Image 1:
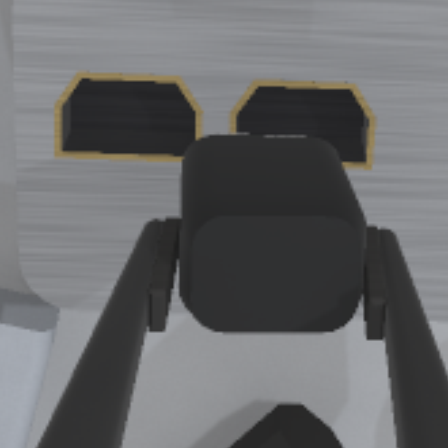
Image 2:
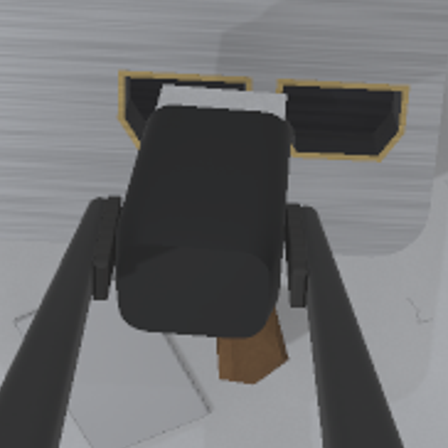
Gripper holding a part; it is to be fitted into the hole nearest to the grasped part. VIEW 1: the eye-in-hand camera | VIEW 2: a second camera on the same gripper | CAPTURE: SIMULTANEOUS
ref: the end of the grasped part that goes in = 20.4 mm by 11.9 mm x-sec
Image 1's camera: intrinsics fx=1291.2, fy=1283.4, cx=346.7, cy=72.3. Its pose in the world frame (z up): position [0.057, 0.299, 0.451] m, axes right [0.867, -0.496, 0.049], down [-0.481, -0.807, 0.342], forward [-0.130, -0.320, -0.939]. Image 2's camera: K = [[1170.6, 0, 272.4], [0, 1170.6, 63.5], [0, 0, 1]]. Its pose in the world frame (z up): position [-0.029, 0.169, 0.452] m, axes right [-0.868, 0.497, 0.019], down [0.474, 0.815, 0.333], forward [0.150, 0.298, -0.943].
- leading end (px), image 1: (257, 171)
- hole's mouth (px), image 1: (302, 124)
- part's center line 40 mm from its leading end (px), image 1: (273, 260)
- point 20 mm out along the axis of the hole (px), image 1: (304, 176)
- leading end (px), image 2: (223, 119)
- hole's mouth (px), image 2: (184, 113)
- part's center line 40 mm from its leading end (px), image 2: (197, 268)
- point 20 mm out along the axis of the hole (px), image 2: (177, 159)
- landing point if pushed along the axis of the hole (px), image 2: (224, 96)
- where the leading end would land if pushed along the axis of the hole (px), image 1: (258, 143)
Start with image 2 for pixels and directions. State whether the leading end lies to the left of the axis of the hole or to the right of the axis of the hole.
right
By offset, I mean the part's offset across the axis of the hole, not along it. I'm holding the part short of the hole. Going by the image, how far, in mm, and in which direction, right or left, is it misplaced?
6.8 mm, right
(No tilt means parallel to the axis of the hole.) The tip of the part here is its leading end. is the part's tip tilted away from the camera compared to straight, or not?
no
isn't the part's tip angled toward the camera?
yes
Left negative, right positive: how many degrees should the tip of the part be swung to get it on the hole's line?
-3.1°
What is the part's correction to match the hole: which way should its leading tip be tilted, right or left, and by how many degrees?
Left, 3.1 degrees
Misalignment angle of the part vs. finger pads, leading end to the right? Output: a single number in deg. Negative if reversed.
4.4
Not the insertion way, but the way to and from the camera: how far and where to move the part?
4.0 mm farther from the camera
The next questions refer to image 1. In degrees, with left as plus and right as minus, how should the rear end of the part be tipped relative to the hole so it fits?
+3.9°
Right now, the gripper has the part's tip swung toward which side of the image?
Left
